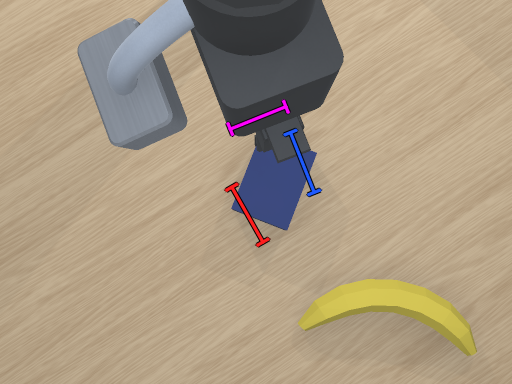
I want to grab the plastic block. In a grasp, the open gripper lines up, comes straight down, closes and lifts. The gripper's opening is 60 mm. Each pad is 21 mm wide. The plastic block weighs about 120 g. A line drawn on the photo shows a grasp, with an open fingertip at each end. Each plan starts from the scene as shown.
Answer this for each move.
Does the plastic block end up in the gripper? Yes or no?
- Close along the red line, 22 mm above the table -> No
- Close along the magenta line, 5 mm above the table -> No
